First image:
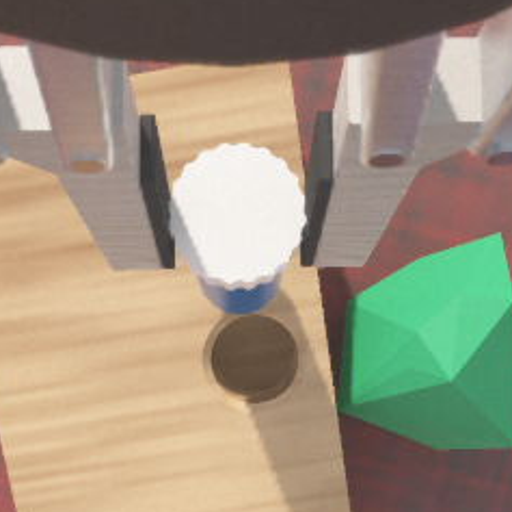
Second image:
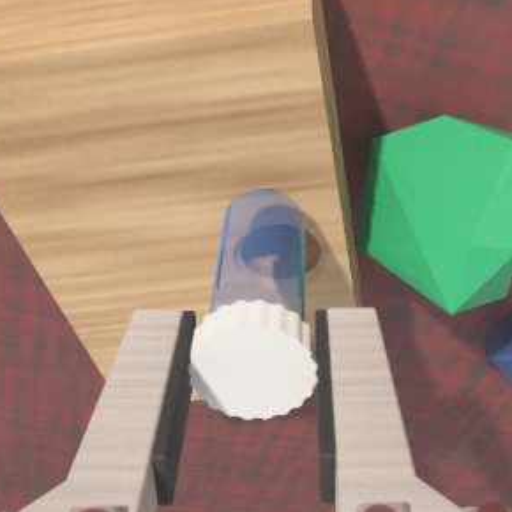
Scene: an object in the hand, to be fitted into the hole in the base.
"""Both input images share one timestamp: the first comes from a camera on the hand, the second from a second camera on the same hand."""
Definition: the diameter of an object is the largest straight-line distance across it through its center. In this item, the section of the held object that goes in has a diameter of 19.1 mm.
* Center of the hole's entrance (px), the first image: (254, 360)
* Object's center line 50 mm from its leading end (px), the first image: (236, 216)
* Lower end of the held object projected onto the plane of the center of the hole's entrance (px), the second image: (265, 201)
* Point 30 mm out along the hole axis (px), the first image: (257, 376)

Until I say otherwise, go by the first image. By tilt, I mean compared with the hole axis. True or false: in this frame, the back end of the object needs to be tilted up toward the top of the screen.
False

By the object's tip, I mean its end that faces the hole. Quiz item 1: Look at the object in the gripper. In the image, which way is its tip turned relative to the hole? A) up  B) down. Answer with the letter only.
B
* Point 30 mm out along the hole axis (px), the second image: (279, 351)
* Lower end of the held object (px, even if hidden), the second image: (264, 221)
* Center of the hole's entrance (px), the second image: (280, 258)
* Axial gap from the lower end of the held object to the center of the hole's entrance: 0.0070 m
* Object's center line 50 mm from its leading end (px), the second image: (253, 366)

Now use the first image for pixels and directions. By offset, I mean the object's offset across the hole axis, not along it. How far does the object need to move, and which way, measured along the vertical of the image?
20.6 mm toward the bottom
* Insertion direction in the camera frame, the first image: [0.01, -0.25, 0.97]
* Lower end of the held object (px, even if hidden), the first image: (239, 272)
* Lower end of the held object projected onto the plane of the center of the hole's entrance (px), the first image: (239, 272)

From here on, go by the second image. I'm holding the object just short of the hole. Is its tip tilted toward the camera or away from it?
Away from the camera.

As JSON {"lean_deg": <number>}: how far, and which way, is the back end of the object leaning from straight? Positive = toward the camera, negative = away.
{"lean_deg": 12}

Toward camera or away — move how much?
20.5 mm away from the camera.

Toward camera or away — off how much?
20.5 mm toward the camera.
